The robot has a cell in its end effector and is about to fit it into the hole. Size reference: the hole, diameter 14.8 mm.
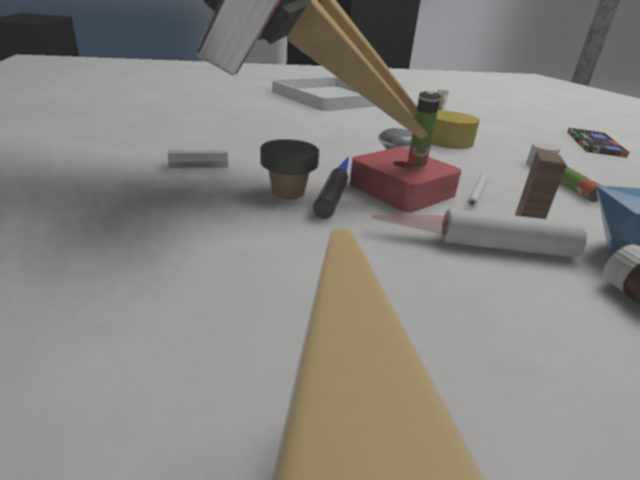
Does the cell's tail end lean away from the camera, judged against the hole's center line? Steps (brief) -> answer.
If it were straight, the cell would be seen about 72° from end-on
It's seen about 63° from end-on
Its tail end leans 72 - 63 = 9° towards the camera, so its lower end points away from the camera
So: no

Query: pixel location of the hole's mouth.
(402, 164)

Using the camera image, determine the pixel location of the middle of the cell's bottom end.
(417, 162)

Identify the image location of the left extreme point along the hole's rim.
(392, 162)

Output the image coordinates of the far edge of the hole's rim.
(403, 161)

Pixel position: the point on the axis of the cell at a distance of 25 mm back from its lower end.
(423, 130)

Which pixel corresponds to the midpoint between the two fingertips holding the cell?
(426, 132)

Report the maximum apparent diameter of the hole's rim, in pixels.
20

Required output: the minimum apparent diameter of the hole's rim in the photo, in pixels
6

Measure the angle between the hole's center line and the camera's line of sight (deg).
72

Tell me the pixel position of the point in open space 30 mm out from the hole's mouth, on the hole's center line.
(409, 123)

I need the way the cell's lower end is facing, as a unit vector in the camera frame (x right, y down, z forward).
[-0.03, 0.79, 0.62]

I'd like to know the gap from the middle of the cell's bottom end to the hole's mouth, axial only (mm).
2.8

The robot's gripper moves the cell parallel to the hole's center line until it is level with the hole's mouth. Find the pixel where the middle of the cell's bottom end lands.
(416, 166)

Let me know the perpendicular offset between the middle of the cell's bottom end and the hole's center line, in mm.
10.3
